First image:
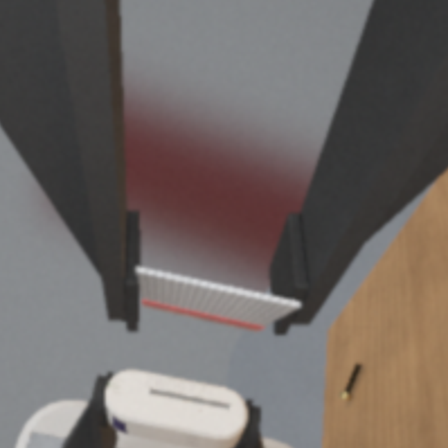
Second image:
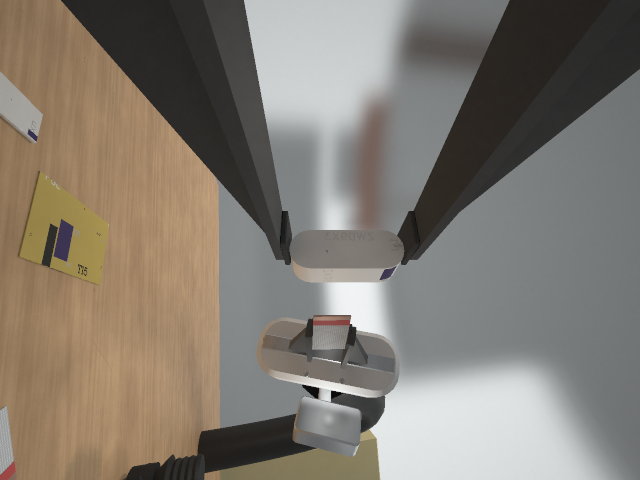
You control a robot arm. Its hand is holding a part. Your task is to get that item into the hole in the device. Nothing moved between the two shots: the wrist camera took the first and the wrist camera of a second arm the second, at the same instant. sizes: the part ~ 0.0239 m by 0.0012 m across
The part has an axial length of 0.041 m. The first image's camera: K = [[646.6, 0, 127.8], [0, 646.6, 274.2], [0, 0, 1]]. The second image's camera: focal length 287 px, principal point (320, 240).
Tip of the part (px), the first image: (200, 316)
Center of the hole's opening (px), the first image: (190, 398)
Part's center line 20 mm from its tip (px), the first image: (206, 304)
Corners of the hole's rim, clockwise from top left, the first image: (150, 388), (230, 404), (230, 409), (149, 393)
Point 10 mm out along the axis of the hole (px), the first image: (192, 387)
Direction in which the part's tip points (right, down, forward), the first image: [0.05, 0.17, 0.98]
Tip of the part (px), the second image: (332, 315)
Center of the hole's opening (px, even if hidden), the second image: (334, 260)
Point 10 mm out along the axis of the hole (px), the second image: (333, 269)
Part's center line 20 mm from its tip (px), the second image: (330, 333)
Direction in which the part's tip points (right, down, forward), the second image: [0.04, -0.75, -0.66]
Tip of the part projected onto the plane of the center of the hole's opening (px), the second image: (338, 276)
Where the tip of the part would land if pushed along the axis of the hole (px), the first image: (180, 420)
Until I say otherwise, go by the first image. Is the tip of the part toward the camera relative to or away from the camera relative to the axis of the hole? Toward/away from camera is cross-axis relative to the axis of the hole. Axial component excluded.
Toward
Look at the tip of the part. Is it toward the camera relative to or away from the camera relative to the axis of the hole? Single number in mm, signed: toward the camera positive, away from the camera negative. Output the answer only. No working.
7.1
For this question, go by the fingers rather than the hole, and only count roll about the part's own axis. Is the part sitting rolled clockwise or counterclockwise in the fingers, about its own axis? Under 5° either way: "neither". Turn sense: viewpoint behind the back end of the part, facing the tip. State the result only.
Clockwise
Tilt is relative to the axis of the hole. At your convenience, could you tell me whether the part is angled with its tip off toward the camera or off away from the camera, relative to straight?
Away
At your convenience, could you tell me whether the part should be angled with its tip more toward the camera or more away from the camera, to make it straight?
Toward
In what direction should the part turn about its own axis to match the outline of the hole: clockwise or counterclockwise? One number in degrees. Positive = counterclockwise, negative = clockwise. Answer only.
2
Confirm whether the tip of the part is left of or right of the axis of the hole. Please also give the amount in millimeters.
1.5 mm left
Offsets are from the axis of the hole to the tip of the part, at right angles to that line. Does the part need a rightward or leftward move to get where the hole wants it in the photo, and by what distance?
Rightward, 1.5 mm
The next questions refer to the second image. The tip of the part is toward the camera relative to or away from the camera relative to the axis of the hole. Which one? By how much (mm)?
6.8 mm toward
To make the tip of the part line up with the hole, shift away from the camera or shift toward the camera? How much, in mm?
6.8 mm away
